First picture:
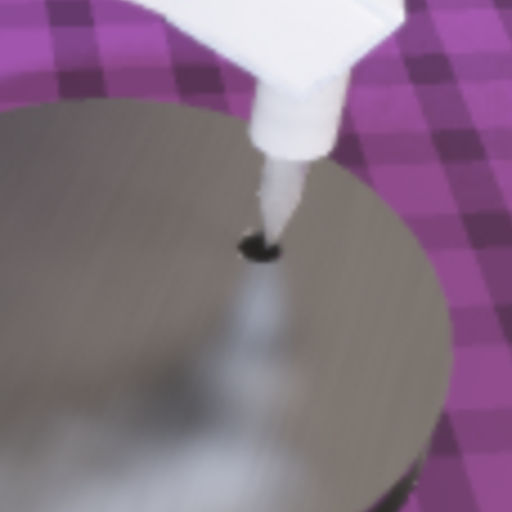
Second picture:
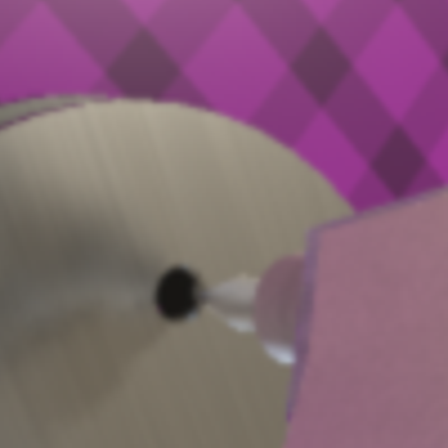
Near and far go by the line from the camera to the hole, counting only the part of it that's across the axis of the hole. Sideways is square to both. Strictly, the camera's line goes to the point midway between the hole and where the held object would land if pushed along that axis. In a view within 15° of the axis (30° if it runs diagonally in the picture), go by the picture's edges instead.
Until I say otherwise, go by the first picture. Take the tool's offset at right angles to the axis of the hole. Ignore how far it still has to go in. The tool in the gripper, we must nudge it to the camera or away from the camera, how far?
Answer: Away from the camera, 1.0 mm.
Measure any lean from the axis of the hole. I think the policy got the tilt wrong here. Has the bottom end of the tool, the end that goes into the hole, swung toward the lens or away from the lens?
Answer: toward
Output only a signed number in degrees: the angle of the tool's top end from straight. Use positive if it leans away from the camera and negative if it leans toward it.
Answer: 6
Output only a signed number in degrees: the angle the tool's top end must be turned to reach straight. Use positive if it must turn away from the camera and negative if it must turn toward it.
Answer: -6
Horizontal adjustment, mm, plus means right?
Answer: -1.3 mm
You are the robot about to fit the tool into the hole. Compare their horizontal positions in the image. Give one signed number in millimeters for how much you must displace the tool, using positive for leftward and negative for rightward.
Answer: +1.3 mm
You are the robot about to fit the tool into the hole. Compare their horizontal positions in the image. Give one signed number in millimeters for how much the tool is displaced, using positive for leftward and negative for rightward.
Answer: -1.3 mm
